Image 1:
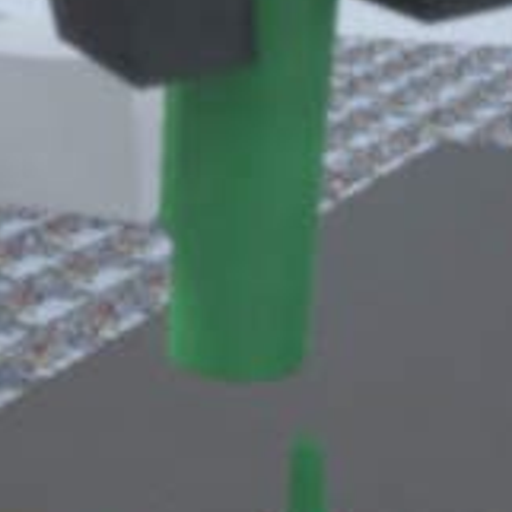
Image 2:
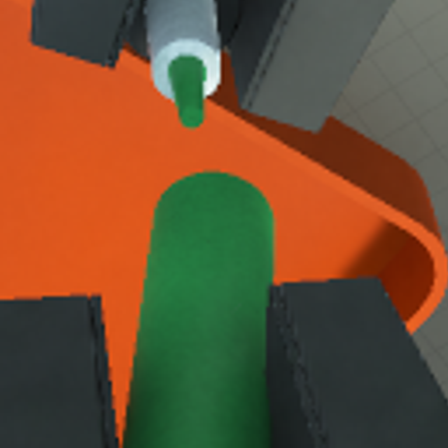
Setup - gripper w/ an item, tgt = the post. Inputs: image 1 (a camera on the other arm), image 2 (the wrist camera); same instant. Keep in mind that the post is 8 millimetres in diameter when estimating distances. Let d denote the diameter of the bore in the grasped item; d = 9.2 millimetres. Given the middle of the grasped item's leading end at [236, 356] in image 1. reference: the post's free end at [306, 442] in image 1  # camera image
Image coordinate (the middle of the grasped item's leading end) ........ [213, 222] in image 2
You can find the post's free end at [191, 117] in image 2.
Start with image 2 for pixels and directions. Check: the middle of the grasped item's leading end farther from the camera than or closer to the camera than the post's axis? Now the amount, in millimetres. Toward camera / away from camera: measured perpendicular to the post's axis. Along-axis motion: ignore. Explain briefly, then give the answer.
Image 2: leading end at [213, 222], post at [191, 117]
Image 1: leading end at [236, 356], post at [306, 442]
Let g be the gap along the axis, d the offset away from image 2's camera, and s the offset to the right in image 2
s ≈ 0.9 mm
In image 2 it looks 10.5 mm out along the axis: 0.47 g + 0.88 d - 0.01 s = 10.5
In image 1 it looks 7.5 mm out along the axis: 0.88 g + 0.4 d - 0.26 s = 7.5
Solving: g = 4.4 mm, d = 9.6 mm
So: Farther, 9.6 mm
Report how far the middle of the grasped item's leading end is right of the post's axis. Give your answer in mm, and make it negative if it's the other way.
0.9
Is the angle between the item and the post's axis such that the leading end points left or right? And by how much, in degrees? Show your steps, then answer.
Leading end at [213, 222]
30 mm back along its center line: [198, 415]
If it were straight, that would be at [237, 412]
The difference has a component of 38.8 px left
At about 12.06 px/mm, that's 38.8 / 12.06 = 3.2 mm
Its tail end leans asin(3.2 / 30) = 6° that way, so its leading end points right
So: Right, 6 degrees
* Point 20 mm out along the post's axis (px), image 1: [305, 212]
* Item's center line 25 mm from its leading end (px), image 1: [256, 61]
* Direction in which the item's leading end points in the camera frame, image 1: [-0.05, 0.90, 0.44]
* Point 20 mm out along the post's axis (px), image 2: [204, 224]
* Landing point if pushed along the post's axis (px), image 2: [210, 199]
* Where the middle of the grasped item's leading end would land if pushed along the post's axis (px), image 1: [238, 402]
